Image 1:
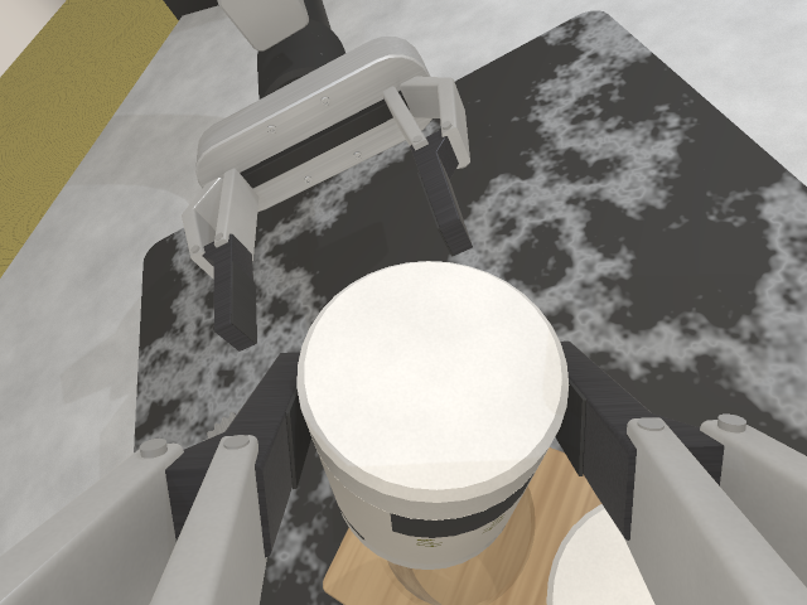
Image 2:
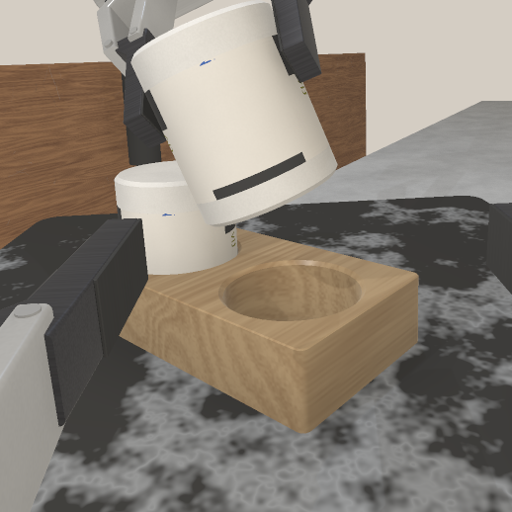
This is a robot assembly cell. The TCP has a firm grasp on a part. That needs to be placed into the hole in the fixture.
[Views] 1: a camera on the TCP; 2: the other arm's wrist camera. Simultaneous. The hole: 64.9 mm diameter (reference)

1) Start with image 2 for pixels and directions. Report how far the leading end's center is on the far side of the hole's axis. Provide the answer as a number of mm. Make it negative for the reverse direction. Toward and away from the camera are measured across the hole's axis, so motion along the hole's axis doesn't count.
-4.4
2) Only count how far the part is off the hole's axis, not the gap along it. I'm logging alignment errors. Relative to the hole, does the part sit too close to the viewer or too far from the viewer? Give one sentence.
It sits too close to the viewer.
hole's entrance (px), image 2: (292, 286)
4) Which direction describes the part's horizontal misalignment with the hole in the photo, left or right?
Left
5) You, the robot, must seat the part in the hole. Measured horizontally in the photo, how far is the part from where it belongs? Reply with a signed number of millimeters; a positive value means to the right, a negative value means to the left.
-7.0 mm
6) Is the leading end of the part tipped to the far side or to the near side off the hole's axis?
near side
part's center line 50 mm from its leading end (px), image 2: (226, 91)
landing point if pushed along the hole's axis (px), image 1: (463, 501)
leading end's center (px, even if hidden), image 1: (425, 471)
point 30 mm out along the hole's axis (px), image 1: (425, 500)
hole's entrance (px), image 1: (450, 517)
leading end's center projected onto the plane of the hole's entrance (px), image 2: (277, 291)
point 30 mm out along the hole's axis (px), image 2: (289, 225)
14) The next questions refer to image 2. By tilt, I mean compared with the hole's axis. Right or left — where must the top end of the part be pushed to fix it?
It must be pushed to the right.
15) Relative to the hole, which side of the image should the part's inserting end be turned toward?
Left
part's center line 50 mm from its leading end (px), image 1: (429, 411)
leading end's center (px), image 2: (272, 195)
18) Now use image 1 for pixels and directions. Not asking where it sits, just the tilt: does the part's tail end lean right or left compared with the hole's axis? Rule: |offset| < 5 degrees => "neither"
right
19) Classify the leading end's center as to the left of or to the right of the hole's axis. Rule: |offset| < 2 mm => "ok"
right
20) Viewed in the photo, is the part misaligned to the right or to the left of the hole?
Right
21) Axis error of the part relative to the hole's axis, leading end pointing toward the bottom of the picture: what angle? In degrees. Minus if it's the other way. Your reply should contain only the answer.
2
